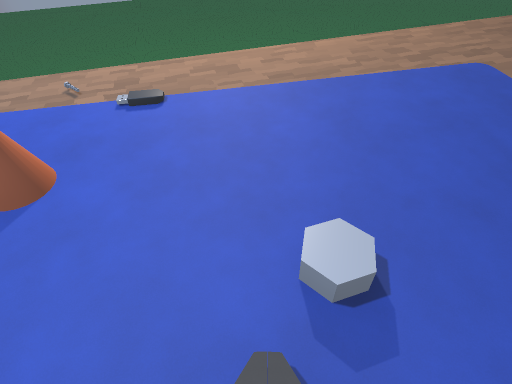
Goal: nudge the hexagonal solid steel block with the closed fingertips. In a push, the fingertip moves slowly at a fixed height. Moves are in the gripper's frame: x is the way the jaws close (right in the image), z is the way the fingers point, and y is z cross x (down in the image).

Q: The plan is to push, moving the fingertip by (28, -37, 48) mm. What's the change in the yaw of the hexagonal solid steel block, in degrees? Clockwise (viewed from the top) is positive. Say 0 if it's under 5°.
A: 30

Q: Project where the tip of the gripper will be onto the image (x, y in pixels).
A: (313, 247)
